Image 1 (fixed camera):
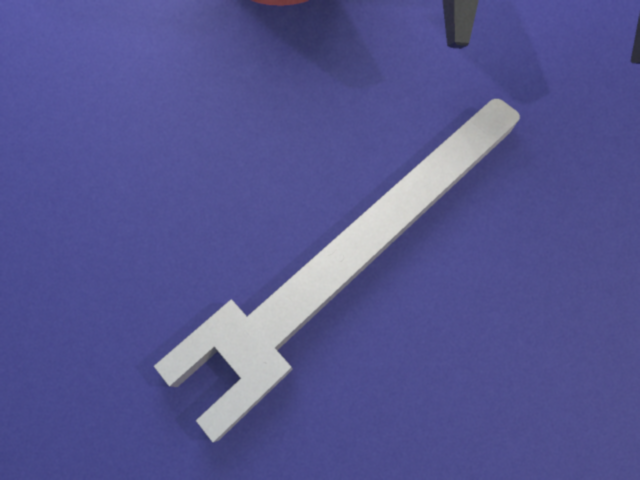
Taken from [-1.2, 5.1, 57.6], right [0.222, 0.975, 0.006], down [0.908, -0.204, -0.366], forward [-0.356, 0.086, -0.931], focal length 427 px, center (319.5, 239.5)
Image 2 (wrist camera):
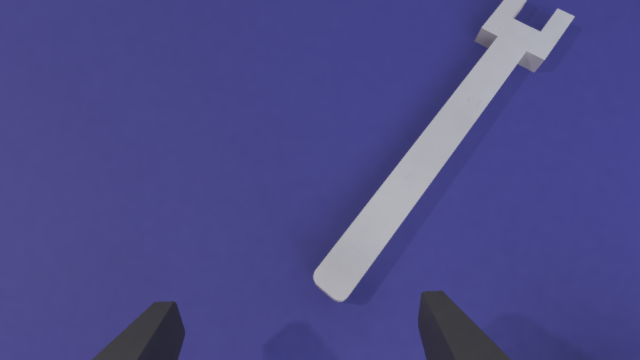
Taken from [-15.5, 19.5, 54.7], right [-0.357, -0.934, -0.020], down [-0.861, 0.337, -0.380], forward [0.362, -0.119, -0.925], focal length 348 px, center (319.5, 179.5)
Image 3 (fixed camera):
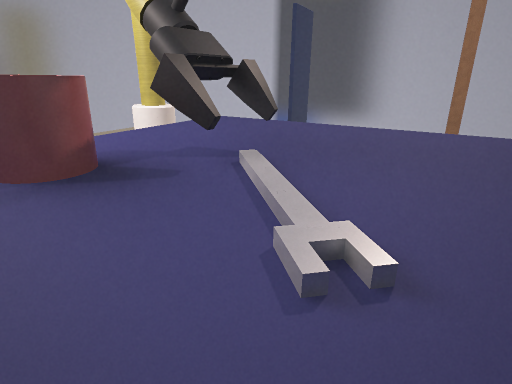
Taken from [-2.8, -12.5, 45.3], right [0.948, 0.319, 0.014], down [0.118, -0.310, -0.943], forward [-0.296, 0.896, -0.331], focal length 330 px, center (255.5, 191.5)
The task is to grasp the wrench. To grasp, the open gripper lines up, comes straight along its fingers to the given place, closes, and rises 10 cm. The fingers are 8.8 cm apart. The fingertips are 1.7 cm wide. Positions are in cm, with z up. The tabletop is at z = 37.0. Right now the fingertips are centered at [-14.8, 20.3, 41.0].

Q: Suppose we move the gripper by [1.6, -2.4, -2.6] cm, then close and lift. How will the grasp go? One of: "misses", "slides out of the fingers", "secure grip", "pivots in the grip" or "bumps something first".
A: slides out of the fingers

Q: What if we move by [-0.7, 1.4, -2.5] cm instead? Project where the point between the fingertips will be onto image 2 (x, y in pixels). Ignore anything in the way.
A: [278, 341]

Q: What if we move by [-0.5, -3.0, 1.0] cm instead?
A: [383, 290]
